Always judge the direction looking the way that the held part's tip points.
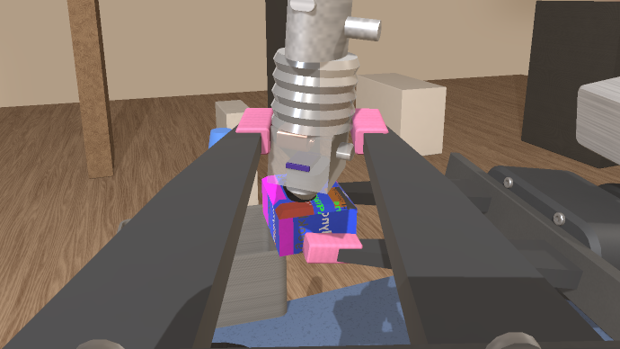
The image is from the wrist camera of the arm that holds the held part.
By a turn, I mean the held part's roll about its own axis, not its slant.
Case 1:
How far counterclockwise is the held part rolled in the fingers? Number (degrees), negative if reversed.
-17
